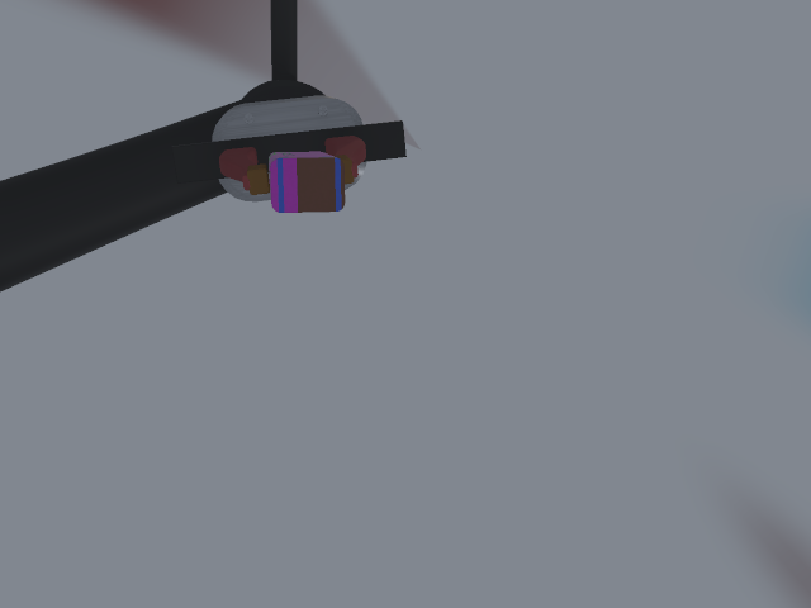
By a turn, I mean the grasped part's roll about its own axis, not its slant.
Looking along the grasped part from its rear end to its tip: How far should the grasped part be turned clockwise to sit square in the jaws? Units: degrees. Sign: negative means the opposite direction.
6
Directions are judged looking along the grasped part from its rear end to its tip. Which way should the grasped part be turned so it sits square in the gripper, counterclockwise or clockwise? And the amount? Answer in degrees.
Clockwise, 6°
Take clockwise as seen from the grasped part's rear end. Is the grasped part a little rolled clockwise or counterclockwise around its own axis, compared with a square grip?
Counterclockwise
